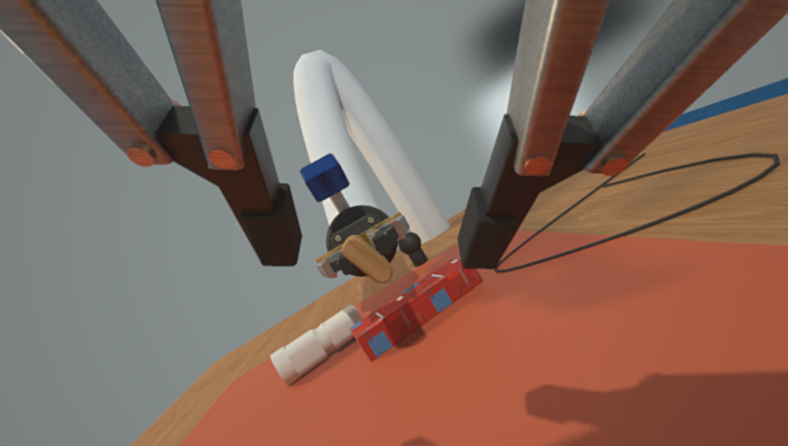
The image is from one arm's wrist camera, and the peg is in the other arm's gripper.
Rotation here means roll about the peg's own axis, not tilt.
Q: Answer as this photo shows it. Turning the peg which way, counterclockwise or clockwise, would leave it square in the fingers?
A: clockwise

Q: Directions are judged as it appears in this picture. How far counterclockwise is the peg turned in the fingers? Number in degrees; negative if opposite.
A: +20.7

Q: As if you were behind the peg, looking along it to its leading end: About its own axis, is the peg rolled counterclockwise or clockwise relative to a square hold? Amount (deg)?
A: clockwise, 20.7 deg

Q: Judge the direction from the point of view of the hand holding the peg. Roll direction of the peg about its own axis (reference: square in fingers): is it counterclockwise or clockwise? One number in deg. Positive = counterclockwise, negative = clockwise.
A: -20.7

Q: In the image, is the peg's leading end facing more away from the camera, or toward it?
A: toward
